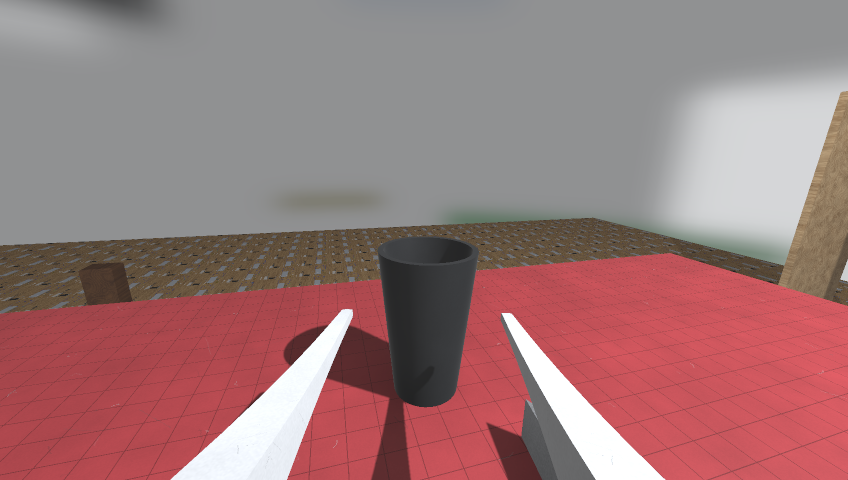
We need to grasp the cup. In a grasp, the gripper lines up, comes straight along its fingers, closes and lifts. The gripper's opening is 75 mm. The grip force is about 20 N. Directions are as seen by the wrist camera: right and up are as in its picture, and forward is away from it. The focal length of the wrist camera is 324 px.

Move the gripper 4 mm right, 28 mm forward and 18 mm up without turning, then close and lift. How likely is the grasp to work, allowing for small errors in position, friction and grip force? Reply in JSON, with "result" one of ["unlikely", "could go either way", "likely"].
{"result": "could go either way"}
